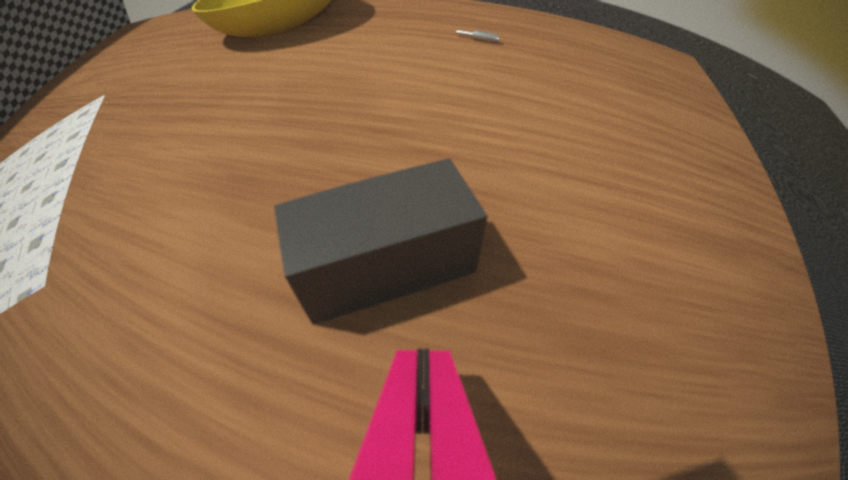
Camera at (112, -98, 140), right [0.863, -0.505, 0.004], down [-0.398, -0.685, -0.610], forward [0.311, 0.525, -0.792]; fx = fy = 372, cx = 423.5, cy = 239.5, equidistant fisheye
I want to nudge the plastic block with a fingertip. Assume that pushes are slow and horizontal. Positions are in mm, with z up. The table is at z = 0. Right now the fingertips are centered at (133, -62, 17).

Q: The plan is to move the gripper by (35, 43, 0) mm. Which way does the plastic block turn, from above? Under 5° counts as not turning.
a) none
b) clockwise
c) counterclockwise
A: c

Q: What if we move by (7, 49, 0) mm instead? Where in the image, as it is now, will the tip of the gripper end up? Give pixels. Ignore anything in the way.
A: (377, 253)

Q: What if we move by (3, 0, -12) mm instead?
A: (428, 370)

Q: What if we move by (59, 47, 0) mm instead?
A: (483, 209)

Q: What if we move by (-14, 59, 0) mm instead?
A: (320, 257)
